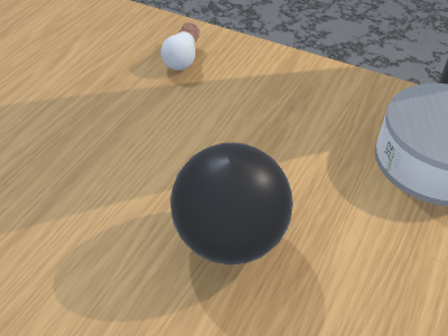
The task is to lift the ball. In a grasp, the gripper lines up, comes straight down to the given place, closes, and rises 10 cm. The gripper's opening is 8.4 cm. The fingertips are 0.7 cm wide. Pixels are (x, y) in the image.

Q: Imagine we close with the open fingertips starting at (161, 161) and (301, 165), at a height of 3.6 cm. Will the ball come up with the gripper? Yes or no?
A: No
